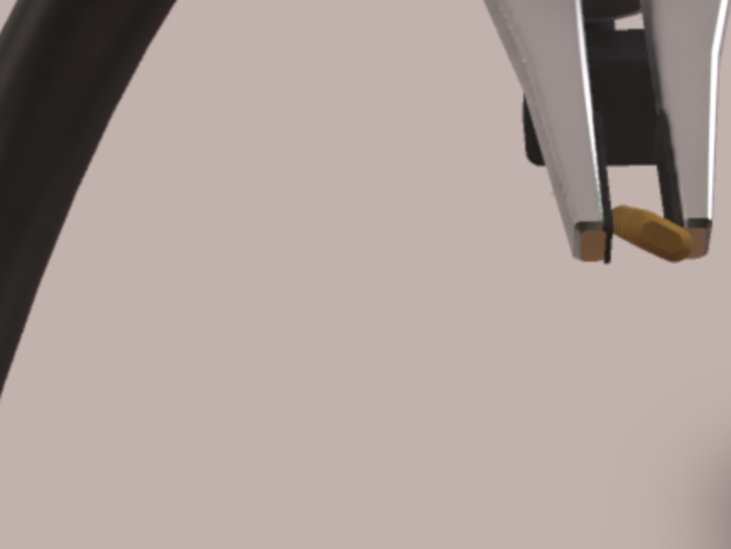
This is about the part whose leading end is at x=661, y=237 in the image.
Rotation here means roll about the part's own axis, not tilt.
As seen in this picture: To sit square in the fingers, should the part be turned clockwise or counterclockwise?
counterclockwise
